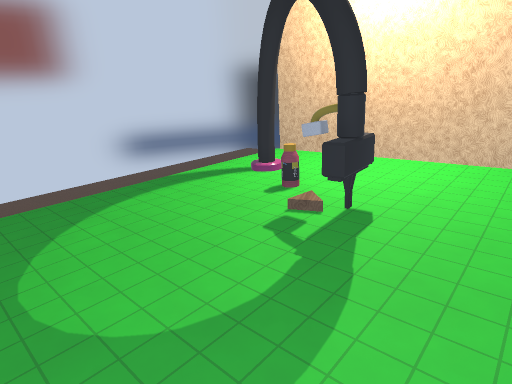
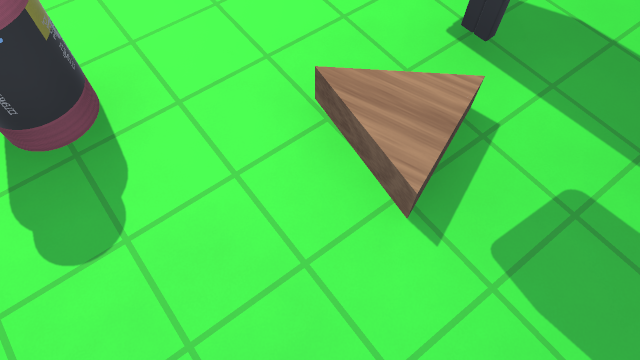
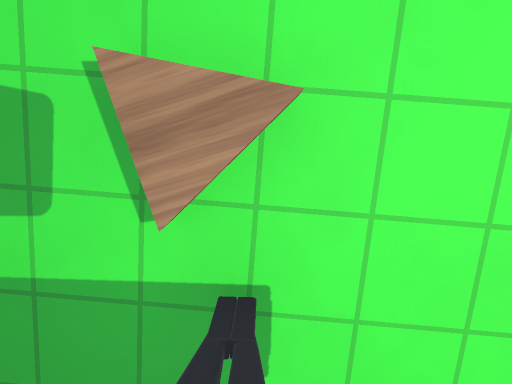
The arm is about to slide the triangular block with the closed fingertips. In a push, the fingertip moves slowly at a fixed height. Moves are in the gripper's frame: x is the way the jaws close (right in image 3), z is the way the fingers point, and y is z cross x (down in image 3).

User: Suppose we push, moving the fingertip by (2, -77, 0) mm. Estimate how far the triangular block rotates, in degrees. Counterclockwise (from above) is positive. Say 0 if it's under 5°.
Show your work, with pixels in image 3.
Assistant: The push goes from (237, 304) to (243, 111).
In image 3, it goes mostly up.
The center of mass is at (191, 126).
The push's line passes right of the center of mass.
Pushing up, right of the center of mass, turns it counterclockwise.
Answer: 25
